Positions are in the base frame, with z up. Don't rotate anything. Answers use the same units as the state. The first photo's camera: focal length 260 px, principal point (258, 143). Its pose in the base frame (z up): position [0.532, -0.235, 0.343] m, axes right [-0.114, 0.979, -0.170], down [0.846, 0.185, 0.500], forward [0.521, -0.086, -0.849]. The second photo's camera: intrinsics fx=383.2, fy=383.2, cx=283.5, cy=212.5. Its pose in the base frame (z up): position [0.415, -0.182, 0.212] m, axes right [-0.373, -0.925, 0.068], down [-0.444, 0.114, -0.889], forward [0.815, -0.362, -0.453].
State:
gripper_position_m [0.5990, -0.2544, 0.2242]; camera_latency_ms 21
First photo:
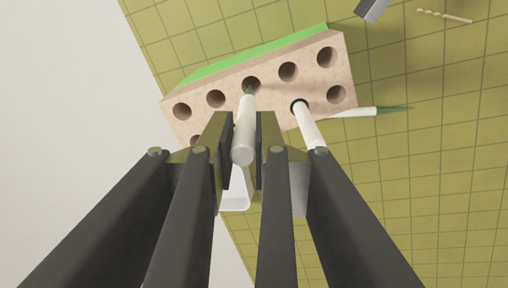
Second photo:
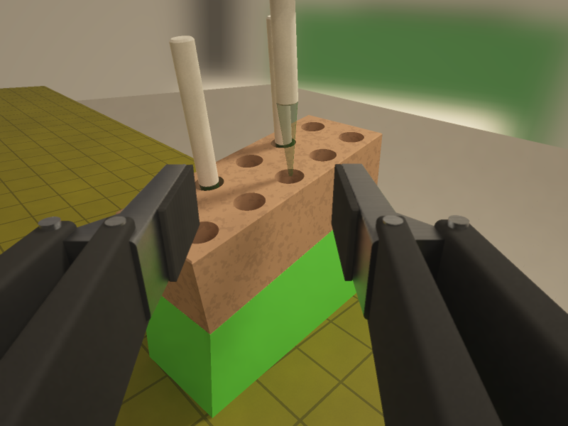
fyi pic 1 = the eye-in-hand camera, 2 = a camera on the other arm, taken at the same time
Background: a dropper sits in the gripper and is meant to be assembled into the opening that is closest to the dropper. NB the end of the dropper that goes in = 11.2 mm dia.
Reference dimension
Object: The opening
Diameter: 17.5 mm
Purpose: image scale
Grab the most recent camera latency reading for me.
21 ms
